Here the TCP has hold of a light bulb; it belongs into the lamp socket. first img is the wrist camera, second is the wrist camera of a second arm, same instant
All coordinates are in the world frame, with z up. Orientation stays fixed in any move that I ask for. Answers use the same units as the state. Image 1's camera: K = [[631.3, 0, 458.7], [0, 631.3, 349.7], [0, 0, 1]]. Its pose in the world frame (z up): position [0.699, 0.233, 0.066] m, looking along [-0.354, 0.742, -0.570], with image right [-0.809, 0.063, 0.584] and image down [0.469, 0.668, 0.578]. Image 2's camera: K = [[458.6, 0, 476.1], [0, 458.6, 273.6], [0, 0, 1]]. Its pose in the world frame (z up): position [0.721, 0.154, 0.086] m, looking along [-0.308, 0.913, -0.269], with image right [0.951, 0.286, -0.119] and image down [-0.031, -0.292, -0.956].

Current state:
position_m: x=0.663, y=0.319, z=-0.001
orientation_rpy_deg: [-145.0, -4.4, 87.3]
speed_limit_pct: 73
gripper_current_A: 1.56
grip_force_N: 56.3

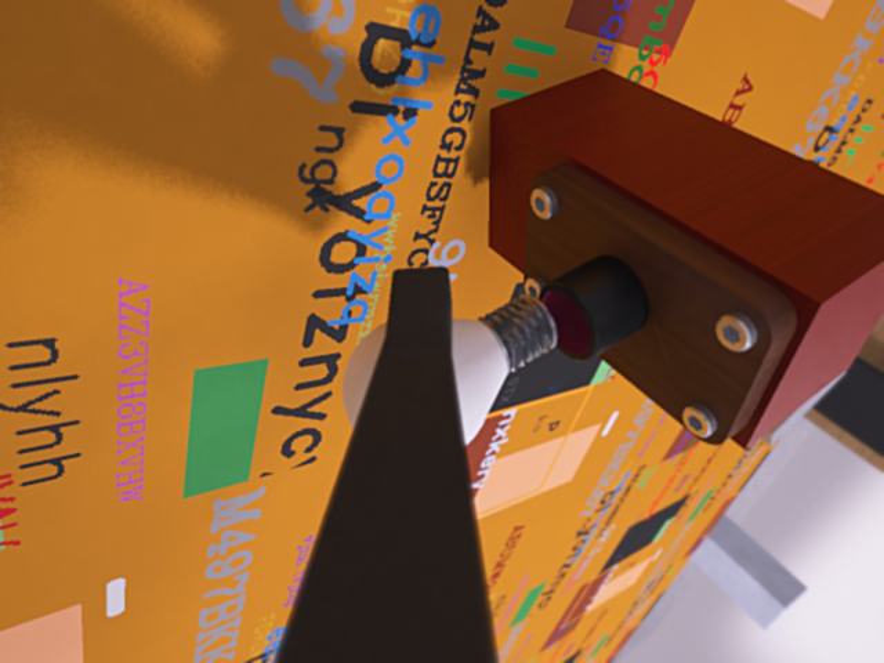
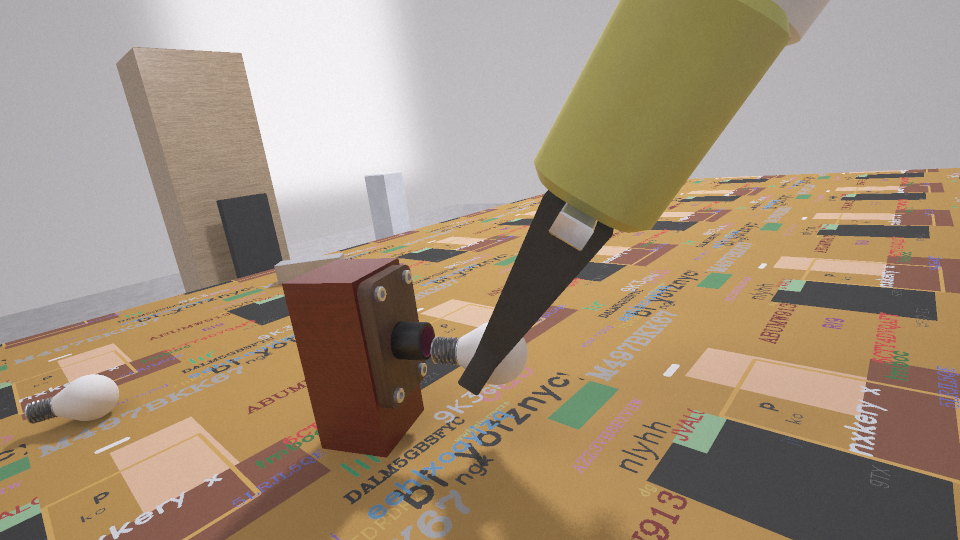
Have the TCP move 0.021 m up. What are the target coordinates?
x=0.663, y=0.319, z=0.020
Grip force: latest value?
56.3 N
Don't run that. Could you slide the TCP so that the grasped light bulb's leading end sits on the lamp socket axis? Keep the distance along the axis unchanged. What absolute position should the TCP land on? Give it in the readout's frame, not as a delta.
x=0.663, y=0.317, z=0.004
